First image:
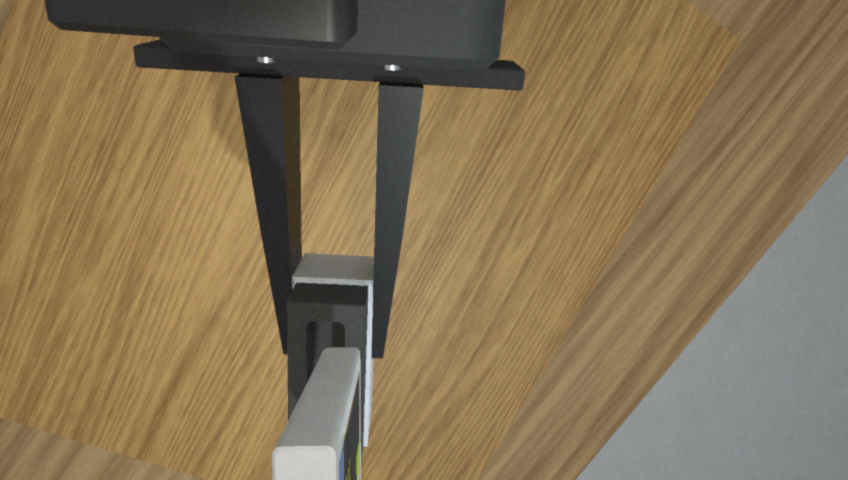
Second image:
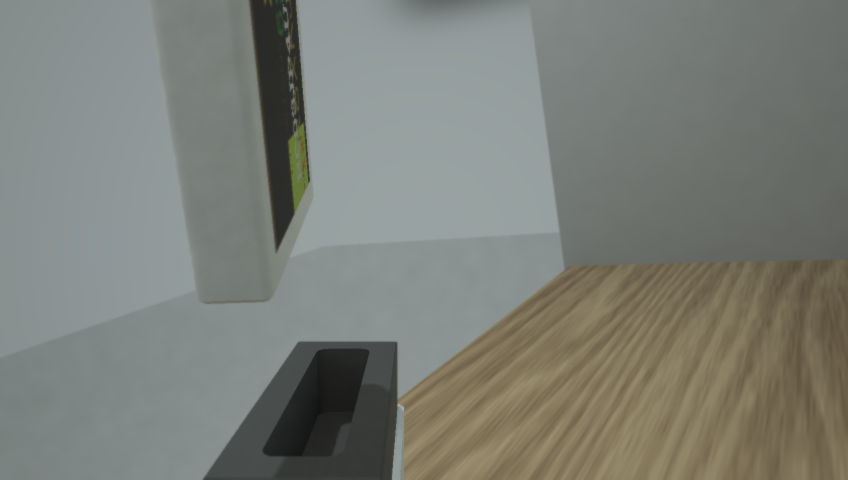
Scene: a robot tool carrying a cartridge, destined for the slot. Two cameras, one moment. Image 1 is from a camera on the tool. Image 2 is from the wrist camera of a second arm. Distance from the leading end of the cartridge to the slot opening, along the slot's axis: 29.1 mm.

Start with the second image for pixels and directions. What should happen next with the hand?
Swing the cartridge's rear end 3.3 deg to the right and 13.7 deg away from the viewer, pivoting on its leading end. Roll it 2.9 deg clockwise, as seen from its rear end. Move the cartridge 0.0096 m to the right and 0.0038 m away from the viewer. Then guide it straight in.
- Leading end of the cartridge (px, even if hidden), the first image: (342,435)
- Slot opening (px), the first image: (325,393)
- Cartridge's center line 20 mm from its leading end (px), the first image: (334,469)
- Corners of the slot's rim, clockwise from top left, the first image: (306,320), (345,322), (342,459), (306,458)
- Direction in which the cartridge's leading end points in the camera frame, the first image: [-0.04, -0.07, 1.00]
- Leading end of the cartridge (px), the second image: (268,239)
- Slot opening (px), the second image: (327,390)
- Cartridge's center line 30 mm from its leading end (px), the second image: (248,55)
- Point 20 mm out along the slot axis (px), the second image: (325,284)
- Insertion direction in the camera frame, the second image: [0.00, 0.99, 0.12]
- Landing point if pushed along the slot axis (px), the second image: (274,402)
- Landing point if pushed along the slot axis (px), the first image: (352,378)
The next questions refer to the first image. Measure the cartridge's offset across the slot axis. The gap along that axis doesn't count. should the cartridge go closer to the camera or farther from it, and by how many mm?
farther from the camera, 7.0 mm
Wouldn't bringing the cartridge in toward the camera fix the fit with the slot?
No
